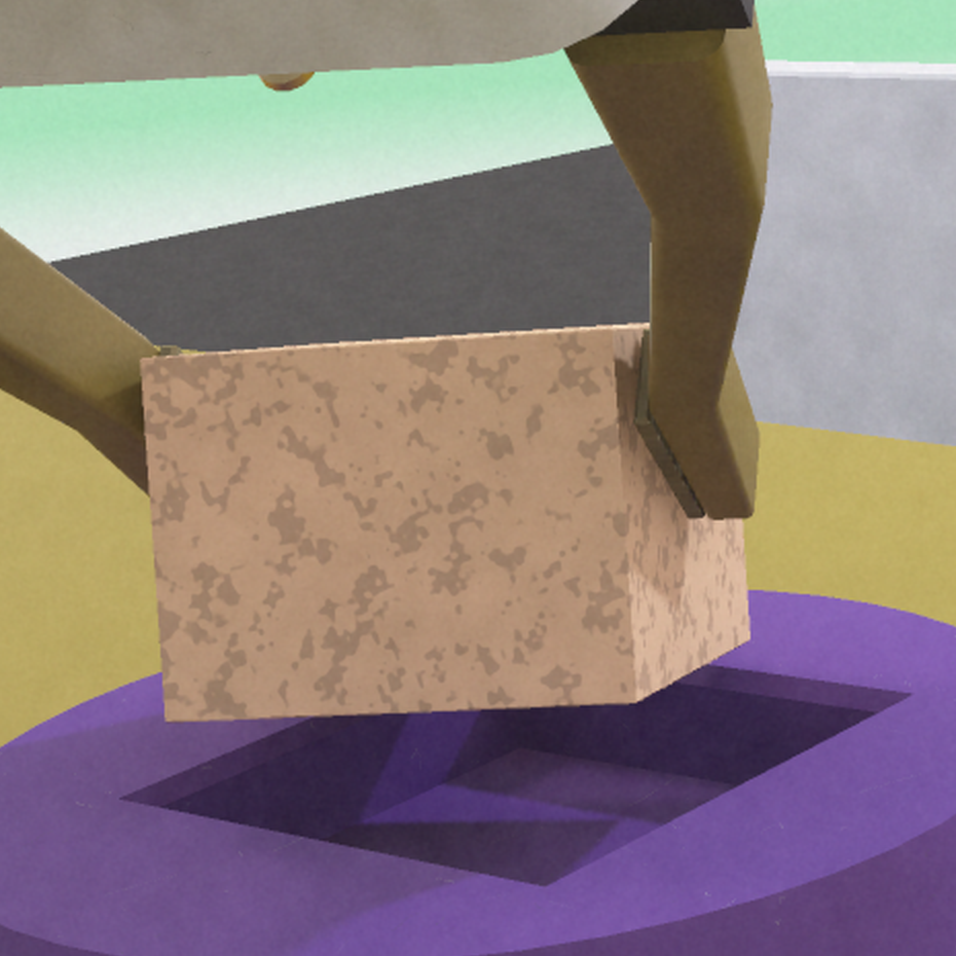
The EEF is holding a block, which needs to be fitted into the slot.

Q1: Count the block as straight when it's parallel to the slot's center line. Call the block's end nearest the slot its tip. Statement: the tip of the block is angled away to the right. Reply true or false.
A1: false
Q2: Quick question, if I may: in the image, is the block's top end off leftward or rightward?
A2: It is off 3° rightward.
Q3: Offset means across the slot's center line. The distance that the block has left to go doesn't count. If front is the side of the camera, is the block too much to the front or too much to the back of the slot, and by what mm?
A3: Too much to the back, 5 mm.
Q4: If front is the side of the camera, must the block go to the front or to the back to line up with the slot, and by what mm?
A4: To the front, 5 mm.
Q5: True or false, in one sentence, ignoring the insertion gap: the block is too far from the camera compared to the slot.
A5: True, it is too far from the camera.
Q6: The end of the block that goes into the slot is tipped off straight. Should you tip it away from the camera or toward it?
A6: away
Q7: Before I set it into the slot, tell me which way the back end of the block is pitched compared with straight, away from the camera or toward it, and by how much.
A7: Away from the camera by 10°
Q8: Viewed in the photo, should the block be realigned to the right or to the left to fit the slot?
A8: Right
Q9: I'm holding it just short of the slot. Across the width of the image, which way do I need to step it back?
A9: To the right.
